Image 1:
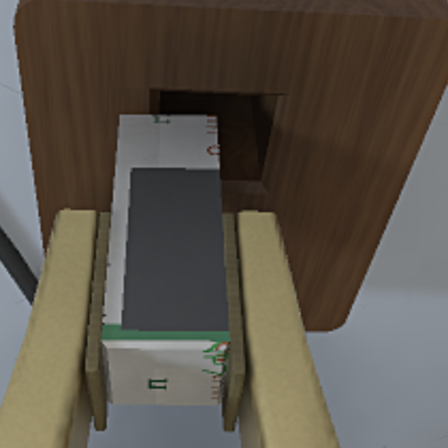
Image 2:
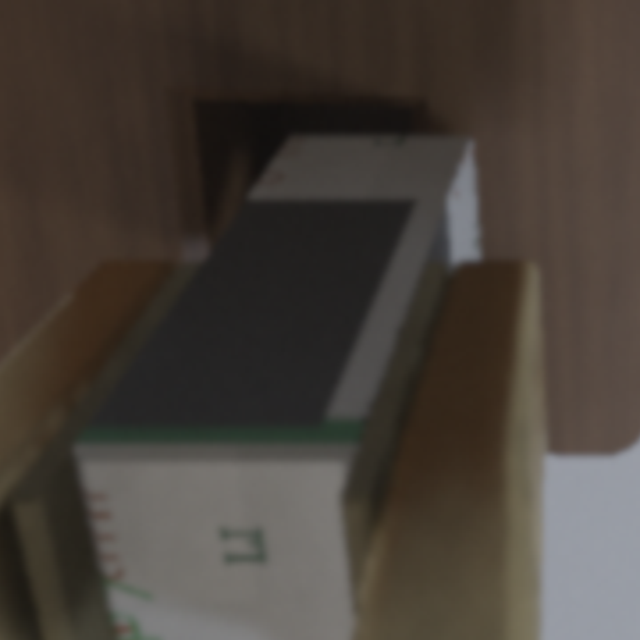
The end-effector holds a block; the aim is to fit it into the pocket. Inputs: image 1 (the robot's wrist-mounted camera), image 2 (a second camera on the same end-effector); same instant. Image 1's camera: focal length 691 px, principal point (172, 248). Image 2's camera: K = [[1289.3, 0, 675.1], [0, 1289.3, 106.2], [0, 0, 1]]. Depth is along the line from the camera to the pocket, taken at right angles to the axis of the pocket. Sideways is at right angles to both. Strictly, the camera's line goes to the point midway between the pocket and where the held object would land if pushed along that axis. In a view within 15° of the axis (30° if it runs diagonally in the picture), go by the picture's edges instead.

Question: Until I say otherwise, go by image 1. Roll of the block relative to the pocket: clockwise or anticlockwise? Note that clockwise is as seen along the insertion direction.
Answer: anticlockwise
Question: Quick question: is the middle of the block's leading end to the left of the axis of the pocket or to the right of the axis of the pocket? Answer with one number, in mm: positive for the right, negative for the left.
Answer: -10
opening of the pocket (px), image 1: (214, 145)
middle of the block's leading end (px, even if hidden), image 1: (167, 149)
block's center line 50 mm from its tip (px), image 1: (165, 357)
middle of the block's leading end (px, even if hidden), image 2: (390, 213)
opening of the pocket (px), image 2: (304, 209)
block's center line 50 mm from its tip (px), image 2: (246, 528)
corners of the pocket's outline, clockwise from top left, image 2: (185, 105), (408, 113), (416, 307), (206, 300)
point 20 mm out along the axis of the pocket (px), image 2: (246, 305)
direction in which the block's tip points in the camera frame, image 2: [0.00, -0.37, 0.93]
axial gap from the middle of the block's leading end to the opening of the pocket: 1 mm
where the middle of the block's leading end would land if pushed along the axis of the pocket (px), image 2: (392, 208)
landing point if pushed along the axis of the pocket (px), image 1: (167, 145)
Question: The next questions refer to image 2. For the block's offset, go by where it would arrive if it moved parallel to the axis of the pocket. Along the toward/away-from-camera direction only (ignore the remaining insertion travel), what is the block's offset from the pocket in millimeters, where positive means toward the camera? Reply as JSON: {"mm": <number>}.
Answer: {"mm": 5}
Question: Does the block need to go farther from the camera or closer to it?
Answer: Farther from the camera, by 5 mm.
